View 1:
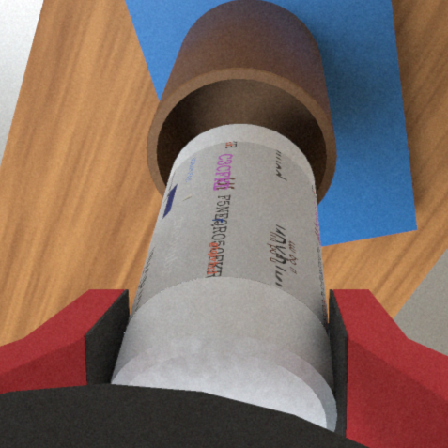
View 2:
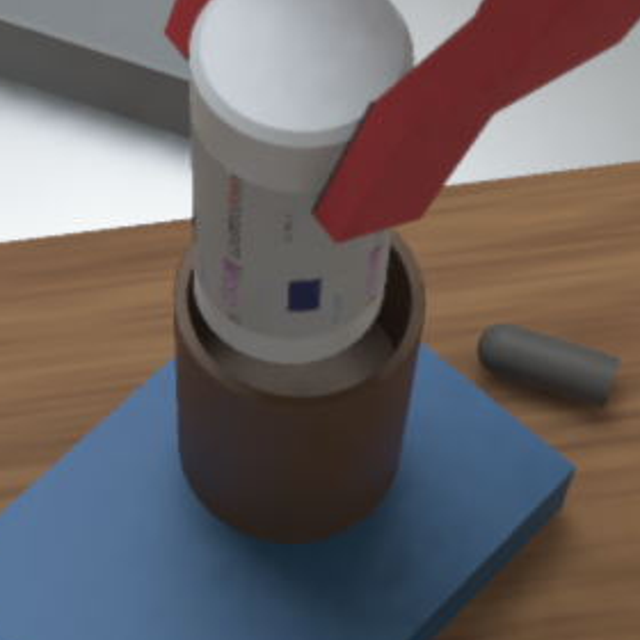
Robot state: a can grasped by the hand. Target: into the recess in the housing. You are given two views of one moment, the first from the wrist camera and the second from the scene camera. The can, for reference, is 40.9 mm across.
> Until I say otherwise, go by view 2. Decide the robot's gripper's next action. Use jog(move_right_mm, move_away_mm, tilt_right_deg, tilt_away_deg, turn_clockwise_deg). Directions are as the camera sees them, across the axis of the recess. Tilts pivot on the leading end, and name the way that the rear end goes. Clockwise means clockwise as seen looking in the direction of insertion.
jog(2.5, 2.7, 0, 0, 0)
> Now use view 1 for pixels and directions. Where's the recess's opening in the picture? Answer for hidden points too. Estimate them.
(241, 160)
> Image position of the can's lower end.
(242, 187)
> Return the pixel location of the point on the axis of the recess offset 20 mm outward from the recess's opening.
(238, 195)
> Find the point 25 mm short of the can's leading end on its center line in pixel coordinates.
(238, 237)
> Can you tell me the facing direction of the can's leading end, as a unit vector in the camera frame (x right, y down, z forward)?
[0.00, -0.56, 0.83]
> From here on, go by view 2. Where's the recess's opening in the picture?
(299, 296)
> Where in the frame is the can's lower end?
(288, 284)
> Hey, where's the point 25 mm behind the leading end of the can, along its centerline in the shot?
(292, 222)
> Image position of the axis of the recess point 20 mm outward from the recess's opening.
(302, 248)
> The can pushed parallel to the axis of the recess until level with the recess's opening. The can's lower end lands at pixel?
(287, 306)
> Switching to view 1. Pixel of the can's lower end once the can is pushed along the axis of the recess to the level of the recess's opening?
(244, 171)
